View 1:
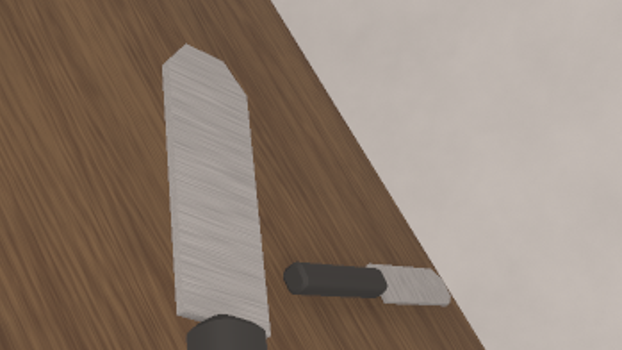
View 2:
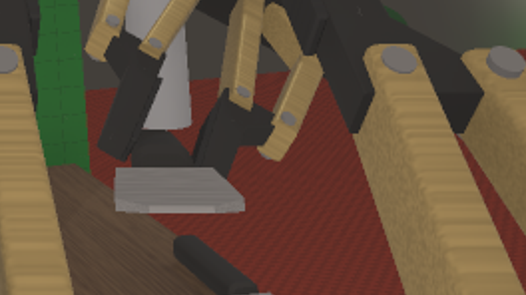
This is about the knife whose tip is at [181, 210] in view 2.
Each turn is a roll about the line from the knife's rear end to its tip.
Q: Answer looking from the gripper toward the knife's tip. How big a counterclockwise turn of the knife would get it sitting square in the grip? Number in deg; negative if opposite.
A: 31
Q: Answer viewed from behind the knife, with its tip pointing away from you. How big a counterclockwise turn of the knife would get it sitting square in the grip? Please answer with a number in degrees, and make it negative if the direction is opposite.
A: 31
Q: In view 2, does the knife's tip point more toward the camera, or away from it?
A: Toward
